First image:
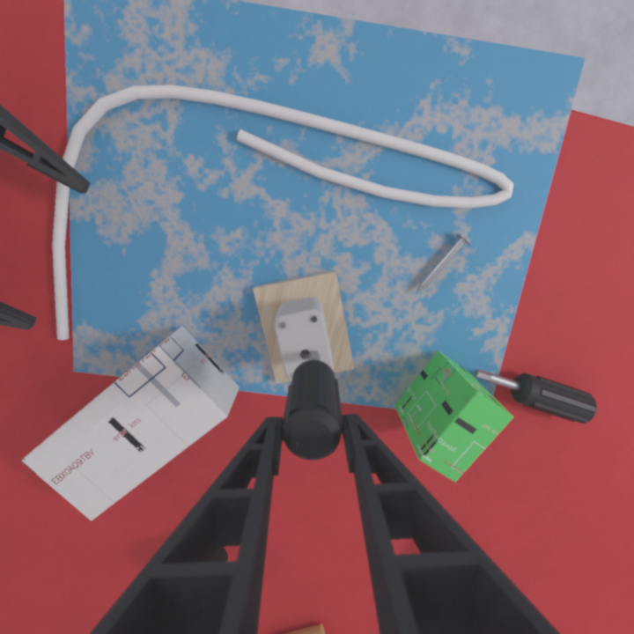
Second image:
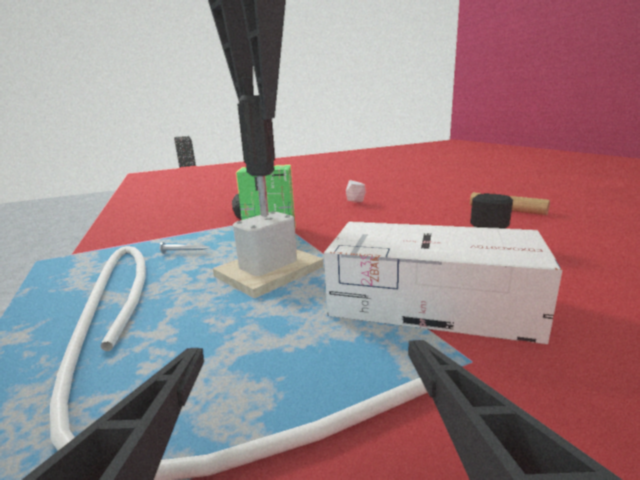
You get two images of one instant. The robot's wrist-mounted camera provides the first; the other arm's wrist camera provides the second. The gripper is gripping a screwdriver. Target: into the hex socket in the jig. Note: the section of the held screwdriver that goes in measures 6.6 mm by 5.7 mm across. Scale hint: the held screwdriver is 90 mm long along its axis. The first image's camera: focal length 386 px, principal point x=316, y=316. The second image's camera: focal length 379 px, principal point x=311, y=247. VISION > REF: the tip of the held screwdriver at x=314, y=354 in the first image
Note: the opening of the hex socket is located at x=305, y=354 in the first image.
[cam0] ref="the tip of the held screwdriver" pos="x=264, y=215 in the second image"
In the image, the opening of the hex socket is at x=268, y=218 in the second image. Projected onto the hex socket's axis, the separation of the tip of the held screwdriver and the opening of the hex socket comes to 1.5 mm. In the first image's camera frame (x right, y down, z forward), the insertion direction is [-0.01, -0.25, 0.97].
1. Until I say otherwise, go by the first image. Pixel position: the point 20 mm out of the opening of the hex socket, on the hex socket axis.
x=304, y=367

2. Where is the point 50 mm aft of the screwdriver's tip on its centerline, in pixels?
x=313, y=392

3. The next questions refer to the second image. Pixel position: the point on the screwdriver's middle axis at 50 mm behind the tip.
x=258, y=152

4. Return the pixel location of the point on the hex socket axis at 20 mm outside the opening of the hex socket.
x=265, y=194

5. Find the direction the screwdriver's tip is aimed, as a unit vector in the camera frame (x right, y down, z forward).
[0.05, 0.93, 0.37]

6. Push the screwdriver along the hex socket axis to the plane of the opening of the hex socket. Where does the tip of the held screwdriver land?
x=265, y=217

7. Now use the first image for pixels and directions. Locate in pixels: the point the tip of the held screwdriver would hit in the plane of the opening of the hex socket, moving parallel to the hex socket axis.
x=314, y=354

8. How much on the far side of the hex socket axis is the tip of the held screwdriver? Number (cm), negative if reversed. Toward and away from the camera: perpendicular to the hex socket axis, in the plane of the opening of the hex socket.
-0.04

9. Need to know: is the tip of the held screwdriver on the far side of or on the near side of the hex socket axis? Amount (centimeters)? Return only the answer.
near side, 0.04 cm

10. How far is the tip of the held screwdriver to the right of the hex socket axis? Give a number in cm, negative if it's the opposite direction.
0.56

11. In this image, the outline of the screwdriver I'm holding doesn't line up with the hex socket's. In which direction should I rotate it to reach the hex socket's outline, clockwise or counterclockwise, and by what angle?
Counterclockwise, 10°.

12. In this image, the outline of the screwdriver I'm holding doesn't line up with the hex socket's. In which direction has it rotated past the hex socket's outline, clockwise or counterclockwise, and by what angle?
Clockwise, 10°.
